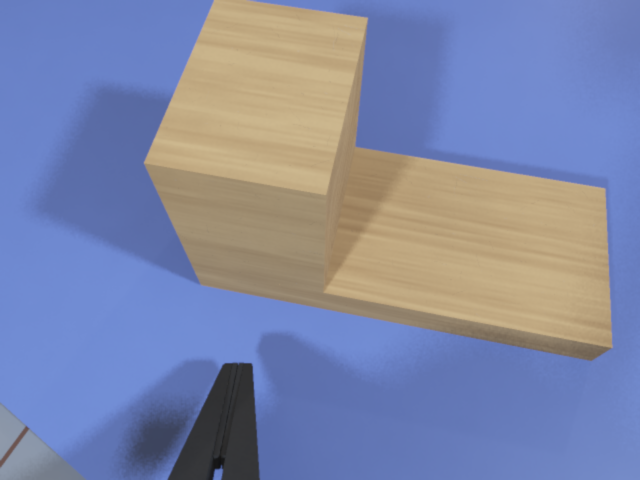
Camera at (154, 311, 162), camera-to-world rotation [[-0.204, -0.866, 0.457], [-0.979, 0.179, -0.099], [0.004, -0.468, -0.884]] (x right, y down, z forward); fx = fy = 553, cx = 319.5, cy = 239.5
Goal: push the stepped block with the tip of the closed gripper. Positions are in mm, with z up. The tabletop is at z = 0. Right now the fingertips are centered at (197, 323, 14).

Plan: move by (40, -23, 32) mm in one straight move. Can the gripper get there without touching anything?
No
